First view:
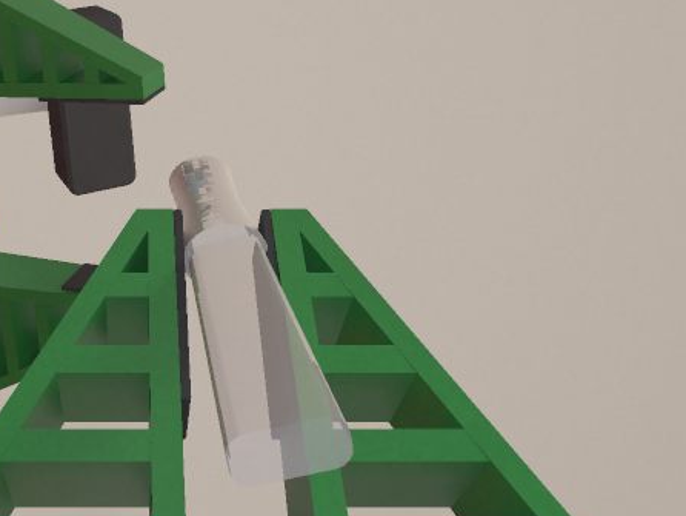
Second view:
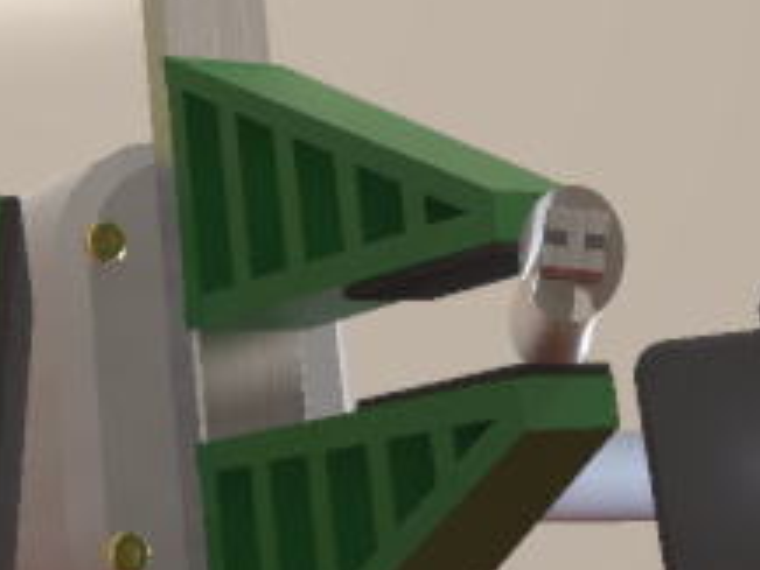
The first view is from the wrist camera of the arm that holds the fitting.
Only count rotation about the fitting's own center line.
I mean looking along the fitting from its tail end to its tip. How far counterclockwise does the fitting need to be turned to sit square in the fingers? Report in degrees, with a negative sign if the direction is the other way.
-13
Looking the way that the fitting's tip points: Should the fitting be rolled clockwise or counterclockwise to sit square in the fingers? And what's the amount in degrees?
13 deg clockwise
